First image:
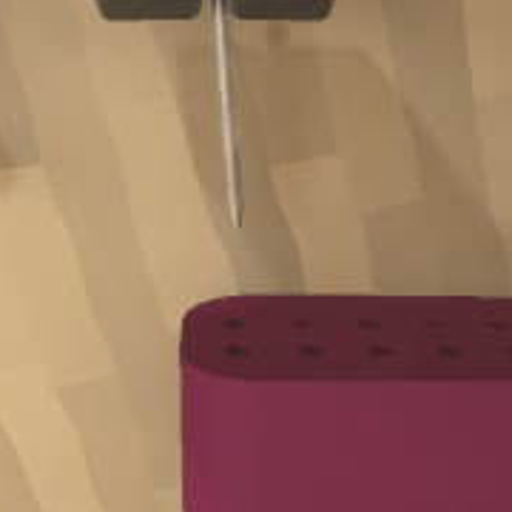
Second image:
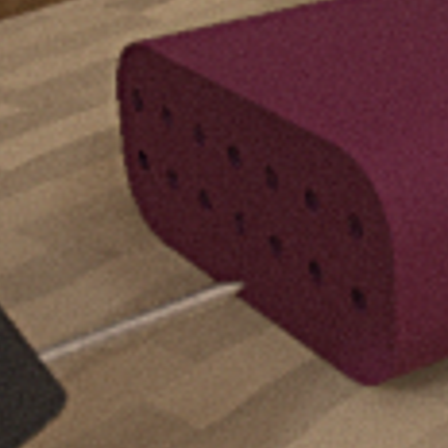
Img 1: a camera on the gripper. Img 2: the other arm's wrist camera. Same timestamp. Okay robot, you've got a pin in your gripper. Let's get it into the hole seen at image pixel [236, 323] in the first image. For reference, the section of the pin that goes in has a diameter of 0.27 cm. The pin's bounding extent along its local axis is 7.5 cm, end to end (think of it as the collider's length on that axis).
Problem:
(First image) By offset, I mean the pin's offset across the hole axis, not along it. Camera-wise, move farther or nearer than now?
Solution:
Farther
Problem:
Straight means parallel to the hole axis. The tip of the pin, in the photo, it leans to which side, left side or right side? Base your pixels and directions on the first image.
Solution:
right
